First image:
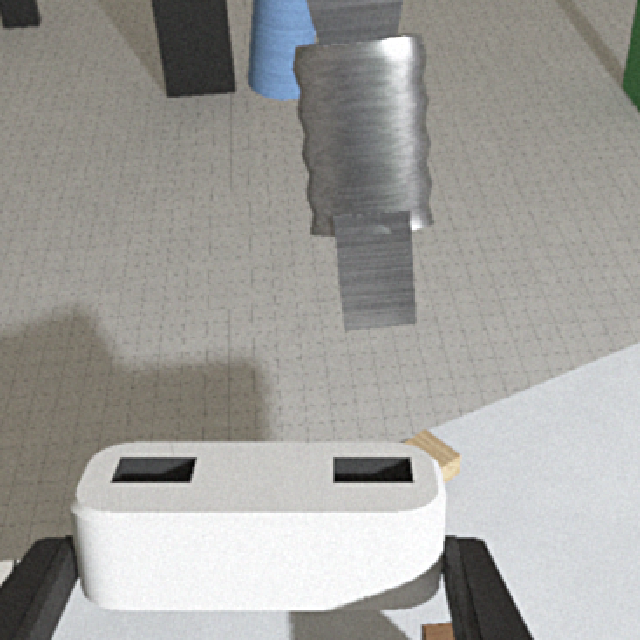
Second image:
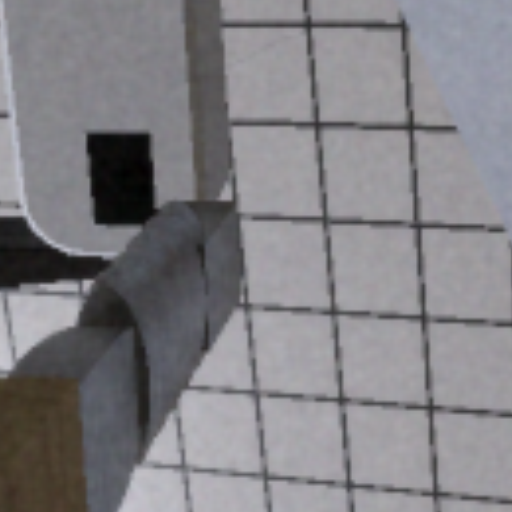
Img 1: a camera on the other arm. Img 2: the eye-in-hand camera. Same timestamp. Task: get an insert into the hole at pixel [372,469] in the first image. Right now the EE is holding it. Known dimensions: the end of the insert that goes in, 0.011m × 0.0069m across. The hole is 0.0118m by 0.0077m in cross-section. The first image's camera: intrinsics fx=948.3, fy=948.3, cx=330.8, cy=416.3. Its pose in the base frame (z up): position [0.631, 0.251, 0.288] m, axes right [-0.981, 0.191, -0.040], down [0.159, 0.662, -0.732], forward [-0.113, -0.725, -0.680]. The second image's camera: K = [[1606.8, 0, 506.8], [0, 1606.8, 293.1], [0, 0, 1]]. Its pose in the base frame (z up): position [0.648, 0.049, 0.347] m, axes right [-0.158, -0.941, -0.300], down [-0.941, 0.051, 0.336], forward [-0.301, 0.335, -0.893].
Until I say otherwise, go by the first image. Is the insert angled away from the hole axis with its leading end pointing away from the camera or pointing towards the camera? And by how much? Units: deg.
0 deg
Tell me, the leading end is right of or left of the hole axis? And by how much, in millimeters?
0 mm
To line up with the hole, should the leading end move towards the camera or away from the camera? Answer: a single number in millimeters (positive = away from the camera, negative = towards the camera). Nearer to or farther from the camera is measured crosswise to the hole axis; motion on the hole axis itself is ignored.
-14
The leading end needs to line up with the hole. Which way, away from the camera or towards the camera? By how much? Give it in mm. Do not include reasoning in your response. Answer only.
Towards, 14 mm
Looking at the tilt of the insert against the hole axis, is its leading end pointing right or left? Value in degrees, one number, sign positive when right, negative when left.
5
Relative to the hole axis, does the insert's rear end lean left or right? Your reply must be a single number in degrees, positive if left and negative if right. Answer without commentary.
5
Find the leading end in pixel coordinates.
(379, 319)
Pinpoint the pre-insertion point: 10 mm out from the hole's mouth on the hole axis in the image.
(374, 409)
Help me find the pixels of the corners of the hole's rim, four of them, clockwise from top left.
(333, 457), (410, 457), (414, 482), (333, 482)
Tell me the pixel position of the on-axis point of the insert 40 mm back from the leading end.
(358, 42)
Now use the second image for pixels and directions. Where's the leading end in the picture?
(208, 249)
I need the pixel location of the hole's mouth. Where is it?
(122, 179)
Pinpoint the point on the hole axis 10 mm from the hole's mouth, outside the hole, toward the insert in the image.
(100, 208)
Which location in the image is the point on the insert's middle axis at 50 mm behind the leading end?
(78, 427)
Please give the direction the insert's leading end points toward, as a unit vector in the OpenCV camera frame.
[0.03, -0.31, 0.95]
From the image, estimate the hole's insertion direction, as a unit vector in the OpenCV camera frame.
[0.03, -0.39, 0.92]
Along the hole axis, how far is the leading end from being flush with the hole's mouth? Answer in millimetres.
19 mm
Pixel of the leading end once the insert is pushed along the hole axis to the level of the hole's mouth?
(239, 191)
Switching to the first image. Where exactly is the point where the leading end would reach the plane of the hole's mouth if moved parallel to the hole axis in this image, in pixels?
(376, 426)
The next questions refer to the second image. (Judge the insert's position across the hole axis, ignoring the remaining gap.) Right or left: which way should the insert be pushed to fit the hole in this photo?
It should be pushed to the left.
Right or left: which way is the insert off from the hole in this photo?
It's off to the right.
